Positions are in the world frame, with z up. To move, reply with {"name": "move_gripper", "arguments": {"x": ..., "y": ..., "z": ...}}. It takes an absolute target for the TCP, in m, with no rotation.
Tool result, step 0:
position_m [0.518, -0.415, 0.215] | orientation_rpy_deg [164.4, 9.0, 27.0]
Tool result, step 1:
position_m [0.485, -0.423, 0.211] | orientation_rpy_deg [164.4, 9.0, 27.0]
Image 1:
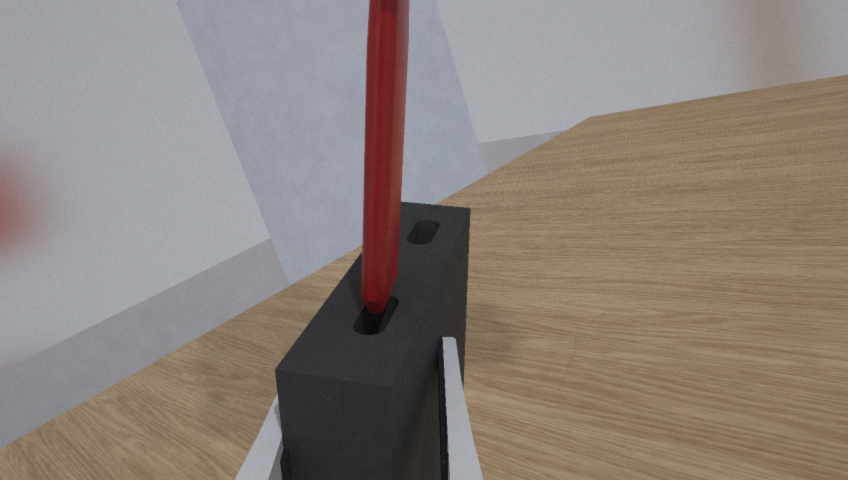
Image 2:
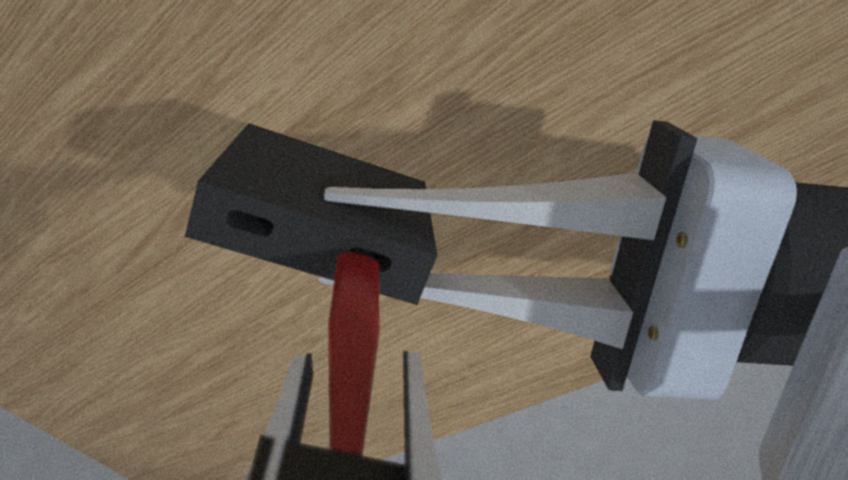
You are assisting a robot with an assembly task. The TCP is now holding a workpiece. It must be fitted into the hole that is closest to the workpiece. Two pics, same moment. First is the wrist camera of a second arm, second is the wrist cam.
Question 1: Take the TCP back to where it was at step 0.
{"name": "move_gripper", "arguments": {"x": 0.518, "y": -0.415, "z": 0.215}}
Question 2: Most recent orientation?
[164.4, 9.0, 27.0]
